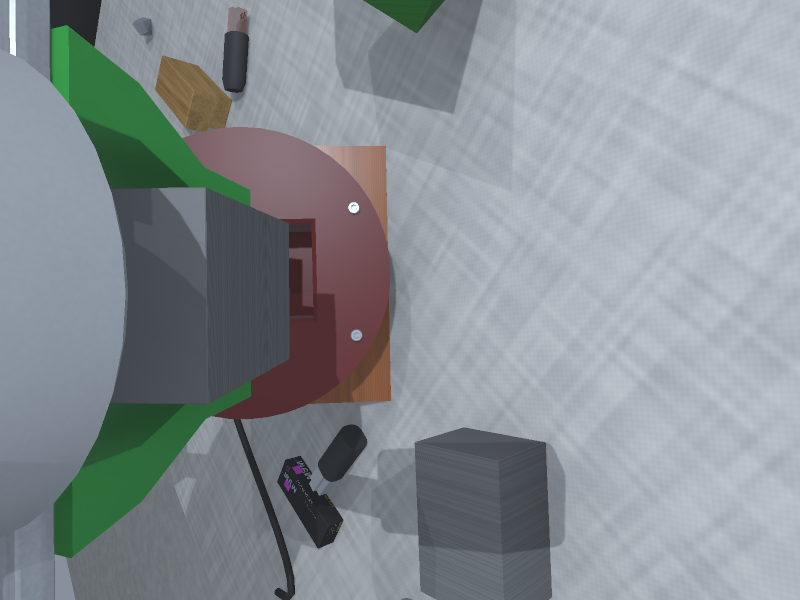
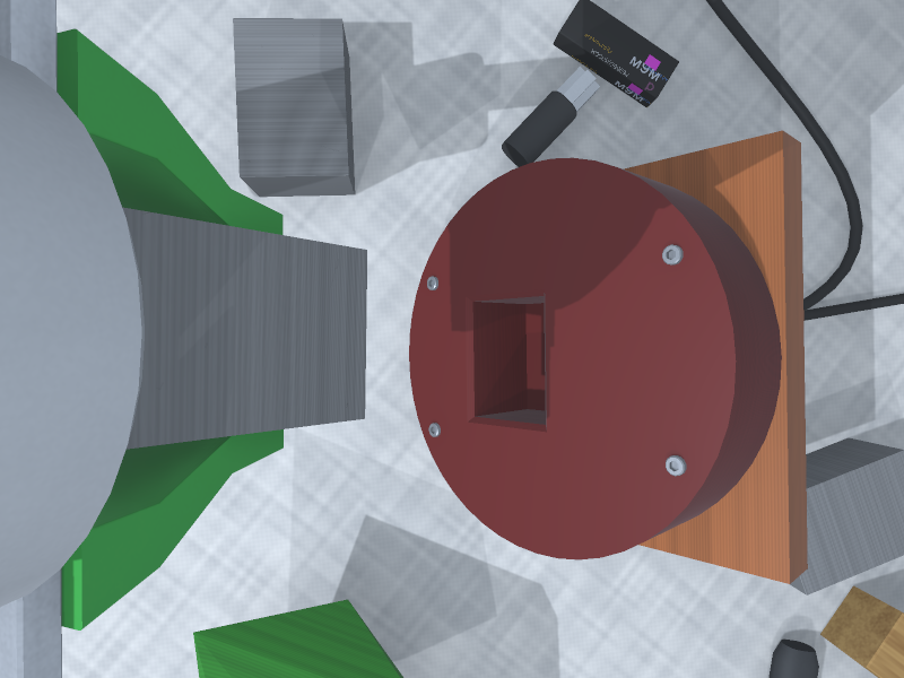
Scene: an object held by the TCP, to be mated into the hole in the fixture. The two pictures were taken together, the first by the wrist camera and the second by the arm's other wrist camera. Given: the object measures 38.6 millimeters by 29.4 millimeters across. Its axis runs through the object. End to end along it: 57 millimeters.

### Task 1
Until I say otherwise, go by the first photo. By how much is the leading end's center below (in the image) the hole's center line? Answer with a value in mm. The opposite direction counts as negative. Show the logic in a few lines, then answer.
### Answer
Leading end at (238, 291), hole at (275, 271)
Gap along the axis ≈ 66.1 mm
Pushed straight in, it lands at (273, 291)
Its miss has a component of 20.6 px down in the image
Scale that way ≈ 2.43 px/mm
Offset = 20.6 / 2.43 = 8.5 mm
Answer: 8.5
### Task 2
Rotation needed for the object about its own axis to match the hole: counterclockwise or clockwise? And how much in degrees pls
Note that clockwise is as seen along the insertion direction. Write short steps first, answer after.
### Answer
Across its leading end, its midline runs from (237, 223) to (239, 358)
Matched to the hole, that would run from (236, 223) to (240, 358)
So it's rolled about 1° clockwise
Answer: counterclockwise, 1°
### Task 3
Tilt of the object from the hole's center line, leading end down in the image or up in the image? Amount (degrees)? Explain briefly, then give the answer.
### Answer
Leading end at (238, 291)
50 mm back along its center line: (146, 295)
If it were straight, that would be at (181, 290)
The difference has a component of 5.4 px down in the image
At about 5.22 px/mm, that's 5.4 / 5.22 = 1.0 mm
Its tail end leans asin(1.0 / 50) = 1° that way, so its leading end points up in the image
Answer: up, 1°
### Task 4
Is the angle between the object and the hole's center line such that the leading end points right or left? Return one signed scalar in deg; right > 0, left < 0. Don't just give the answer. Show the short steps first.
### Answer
Leading end at (238, 291)
50 mm back along its center line: (146, 295)
If it were straight, that would be at (181, 290)
The difference has a component of 36.2 px left
At about 5.4 px/mm, that's 36.2 / 5.4 = 6.7 mm
Its tail end leans asin(6.7 / 50) = 8° that way, so its leading end points right
Answer: 8
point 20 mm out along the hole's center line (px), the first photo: (267, 269)
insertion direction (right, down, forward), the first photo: [-0.09, -0.01, 1.00]
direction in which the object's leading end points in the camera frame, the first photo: [0.05, -0.03, 1.00]
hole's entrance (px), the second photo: (503, 359)
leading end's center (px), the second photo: (325, 334)
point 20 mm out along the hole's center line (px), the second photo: (458, 362)
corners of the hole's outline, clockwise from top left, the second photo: (469, 301), (540, 295), (541, 425), (470, 417)
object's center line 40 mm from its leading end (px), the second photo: (159, 330)
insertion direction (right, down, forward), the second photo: [0.72, -0.01, 0.69]
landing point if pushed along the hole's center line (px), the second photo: (504, 333)
